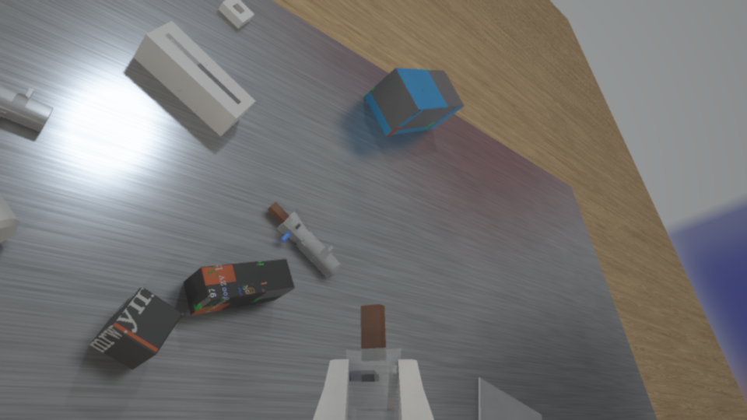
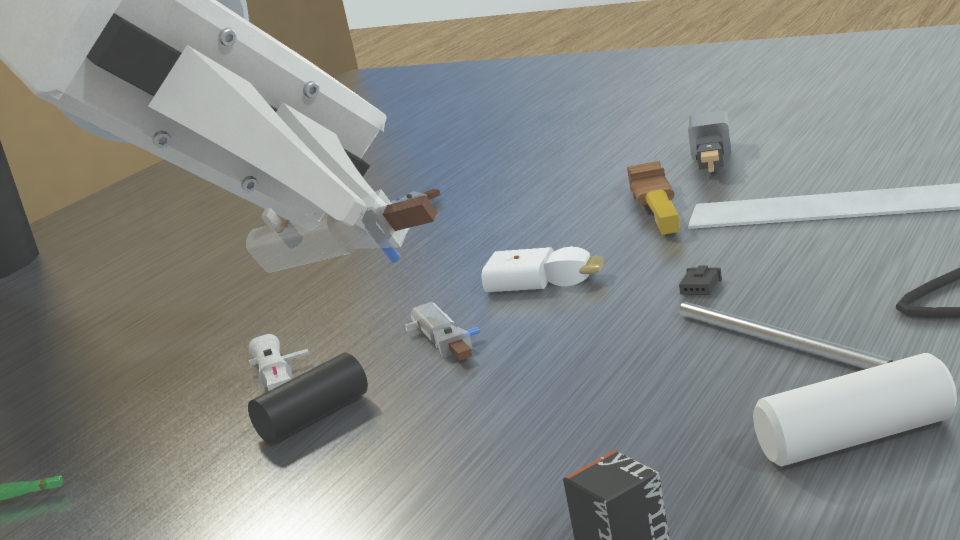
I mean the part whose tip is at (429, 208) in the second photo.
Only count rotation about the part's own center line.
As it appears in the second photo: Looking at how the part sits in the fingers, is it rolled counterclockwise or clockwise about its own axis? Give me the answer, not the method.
Clockwise

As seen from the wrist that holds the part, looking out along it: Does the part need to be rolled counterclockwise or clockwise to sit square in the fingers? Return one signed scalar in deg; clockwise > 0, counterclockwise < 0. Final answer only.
25
